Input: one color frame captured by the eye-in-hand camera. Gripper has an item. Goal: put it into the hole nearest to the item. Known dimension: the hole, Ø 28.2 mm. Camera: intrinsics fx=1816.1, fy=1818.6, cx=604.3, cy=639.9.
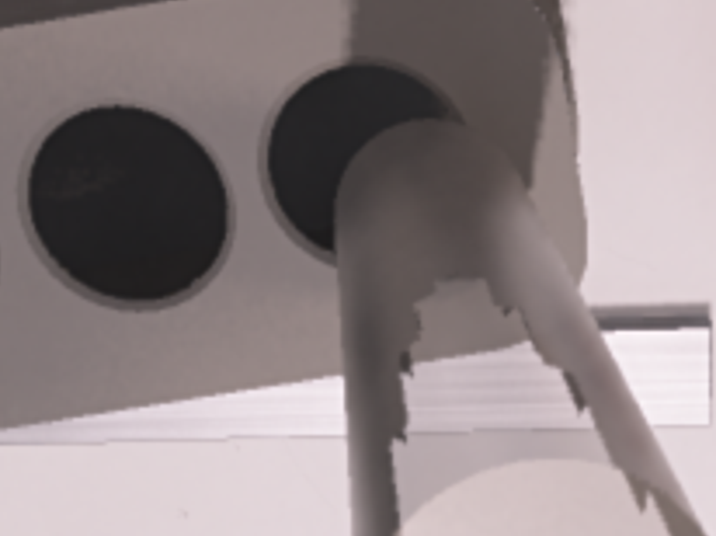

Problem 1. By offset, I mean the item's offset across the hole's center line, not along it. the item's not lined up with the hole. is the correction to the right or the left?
to the left
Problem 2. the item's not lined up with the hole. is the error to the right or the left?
to the right
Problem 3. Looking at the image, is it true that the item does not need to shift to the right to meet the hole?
Yes
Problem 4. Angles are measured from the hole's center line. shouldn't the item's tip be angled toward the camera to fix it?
yes
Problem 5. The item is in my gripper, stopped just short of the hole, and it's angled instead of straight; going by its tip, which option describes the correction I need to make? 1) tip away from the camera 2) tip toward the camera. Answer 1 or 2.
2
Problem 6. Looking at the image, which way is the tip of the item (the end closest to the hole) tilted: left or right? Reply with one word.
left
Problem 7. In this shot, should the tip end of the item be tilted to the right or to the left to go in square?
It should be tilted to the right.
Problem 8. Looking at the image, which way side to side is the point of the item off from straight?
Left
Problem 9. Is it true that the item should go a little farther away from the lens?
No
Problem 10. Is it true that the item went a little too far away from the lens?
Yes
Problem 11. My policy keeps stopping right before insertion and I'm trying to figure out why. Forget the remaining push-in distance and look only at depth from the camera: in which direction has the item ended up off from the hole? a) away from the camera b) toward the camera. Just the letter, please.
a
